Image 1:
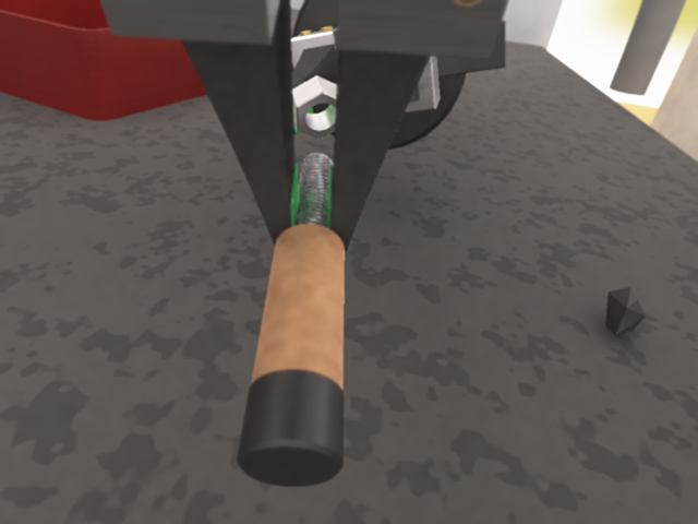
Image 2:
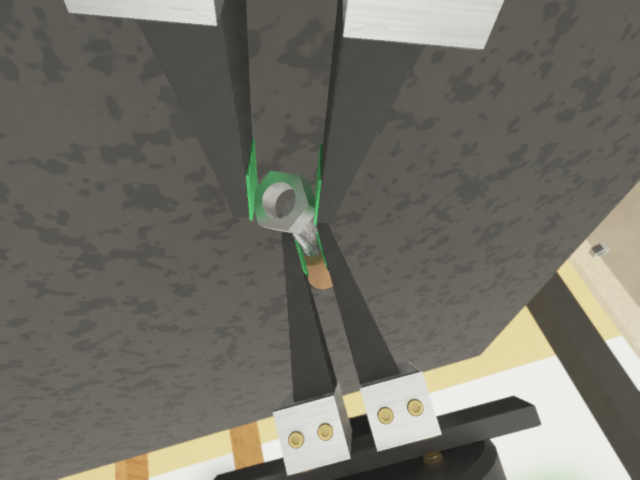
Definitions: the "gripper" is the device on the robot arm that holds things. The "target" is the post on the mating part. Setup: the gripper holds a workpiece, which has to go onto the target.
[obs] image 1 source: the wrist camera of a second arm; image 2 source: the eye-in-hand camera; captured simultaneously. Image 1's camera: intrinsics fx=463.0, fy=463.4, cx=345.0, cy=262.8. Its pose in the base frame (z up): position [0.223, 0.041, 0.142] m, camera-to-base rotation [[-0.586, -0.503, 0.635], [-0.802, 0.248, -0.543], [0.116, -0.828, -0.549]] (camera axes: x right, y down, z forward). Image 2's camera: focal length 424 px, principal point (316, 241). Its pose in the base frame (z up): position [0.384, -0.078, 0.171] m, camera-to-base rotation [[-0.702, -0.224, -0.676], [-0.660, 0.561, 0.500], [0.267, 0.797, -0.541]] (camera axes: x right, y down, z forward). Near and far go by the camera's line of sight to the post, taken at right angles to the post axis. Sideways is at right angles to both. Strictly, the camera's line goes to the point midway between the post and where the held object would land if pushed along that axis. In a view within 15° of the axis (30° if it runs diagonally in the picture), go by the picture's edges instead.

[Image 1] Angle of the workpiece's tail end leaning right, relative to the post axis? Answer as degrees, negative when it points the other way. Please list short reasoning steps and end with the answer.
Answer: Leading end at (321, 117)
10 mm back along its center line: (313, 93)
If it were straight, that would be at (323, 99)
The difference has a component of 10.3 px left
At about 3.71 px/mm, that's 10.3 / 3.71 = 2.8 mm
Its tail end leans asin(2.8 / 10) = 16° that way, so its leading end points right
=> -16

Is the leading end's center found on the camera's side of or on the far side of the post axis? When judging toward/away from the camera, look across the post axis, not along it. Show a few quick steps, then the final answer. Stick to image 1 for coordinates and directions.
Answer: Image 1: leading end at (321, 117), post at (317, 166)
Image 2: leading end at (290, 205), post at (295, 209)
Let g be the gap along the axis, d the offset away from image 1's camera, and s the offset to the right in image 1
s ≈ -0.2 mm
In image 1 it looks 12.4 mm out along the axis: 0.53 g - 0.84 d = 12.4
In image 2 it looks 1.2 mm out along the axis: 0.46 g + 0.88 d - 0.07 s = 1.2
Solving: g = 14.0 mm, d = -6.0 mm
=> Camera's side

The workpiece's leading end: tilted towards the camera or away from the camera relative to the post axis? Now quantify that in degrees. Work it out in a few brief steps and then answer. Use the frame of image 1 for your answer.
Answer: Leading end at (321, 117)
10 mm back along its center line: (313, 93)
If it were straight, that would be at (323, 99)
The difference has a component of 5.8 px towards the camera
At about 3.57 px/mm, that's 5.8 / 3.57 = 1.6 mm
Its tail end leans asin(1.6 / 10) = 9° that way, so its leading end points away from the camera
=> Away, 9°
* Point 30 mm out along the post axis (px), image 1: (322, 110)
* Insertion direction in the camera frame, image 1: [-0.01, 0.69, -0.72]
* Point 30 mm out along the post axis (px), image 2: (268, 148)
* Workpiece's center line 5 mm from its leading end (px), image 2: (282, 201)
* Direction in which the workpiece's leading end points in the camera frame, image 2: [0.34, 0.10, 0.93]
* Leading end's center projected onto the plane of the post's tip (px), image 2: (300, 227)
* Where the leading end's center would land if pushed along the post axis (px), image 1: (318, 144)

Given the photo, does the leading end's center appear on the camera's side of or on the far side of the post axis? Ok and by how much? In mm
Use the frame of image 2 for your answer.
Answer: Camera's side, 5.9 mm

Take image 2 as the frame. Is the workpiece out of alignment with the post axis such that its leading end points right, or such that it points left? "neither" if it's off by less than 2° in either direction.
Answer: Right

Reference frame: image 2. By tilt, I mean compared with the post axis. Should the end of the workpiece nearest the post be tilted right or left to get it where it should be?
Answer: left
